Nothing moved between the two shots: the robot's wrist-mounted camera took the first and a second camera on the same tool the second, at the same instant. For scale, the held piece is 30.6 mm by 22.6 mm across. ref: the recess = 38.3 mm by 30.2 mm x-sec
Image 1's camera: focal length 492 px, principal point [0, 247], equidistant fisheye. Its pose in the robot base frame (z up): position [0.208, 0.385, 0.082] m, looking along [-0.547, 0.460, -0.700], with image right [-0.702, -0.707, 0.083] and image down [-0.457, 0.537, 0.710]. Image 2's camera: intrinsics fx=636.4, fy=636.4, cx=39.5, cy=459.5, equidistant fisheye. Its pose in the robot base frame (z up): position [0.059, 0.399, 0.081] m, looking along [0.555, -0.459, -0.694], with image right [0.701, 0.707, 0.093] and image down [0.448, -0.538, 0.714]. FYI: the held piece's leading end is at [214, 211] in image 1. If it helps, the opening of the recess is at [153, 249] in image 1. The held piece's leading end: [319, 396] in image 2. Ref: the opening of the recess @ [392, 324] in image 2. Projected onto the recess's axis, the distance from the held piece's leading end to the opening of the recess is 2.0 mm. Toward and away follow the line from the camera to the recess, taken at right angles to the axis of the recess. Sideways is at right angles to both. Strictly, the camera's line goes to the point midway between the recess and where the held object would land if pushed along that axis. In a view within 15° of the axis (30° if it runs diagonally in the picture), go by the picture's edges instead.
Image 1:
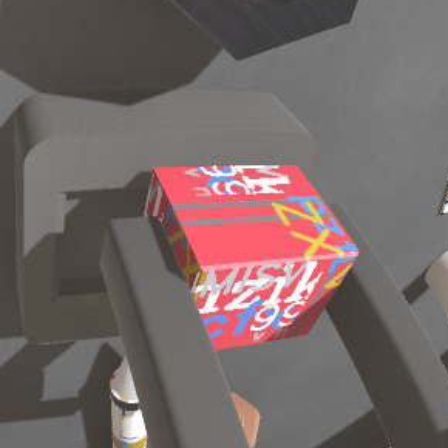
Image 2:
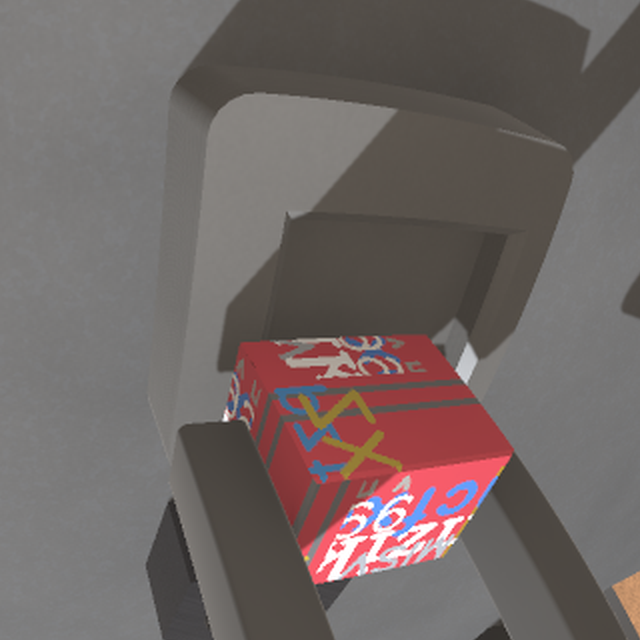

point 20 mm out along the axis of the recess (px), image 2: [463, 417]
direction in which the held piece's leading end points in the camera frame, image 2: [-0.11, -0.72, 0.68]
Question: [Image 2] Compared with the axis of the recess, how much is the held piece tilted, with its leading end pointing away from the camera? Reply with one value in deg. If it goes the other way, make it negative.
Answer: -2
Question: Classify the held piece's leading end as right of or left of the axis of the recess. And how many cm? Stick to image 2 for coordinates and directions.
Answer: left, 1.54 cm
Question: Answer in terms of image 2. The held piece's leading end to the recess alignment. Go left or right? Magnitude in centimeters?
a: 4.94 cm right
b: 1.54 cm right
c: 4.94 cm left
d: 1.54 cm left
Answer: b
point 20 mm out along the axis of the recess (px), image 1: [183, 327]
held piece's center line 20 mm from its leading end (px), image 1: [255, 288]
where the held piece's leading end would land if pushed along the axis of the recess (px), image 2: [314, 388]
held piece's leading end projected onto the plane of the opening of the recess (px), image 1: [211, 204]
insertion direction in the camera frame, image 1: [-0.08, -0.71, 0.70]
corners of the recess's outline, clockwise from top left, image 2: [298, 226], [516, 241], [452, 396], [257, 410]
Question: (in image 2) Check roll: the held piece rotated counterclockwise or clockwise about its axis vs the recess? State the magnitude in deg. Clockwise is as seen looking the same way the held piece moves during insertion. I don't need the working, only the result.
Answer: 0 deg
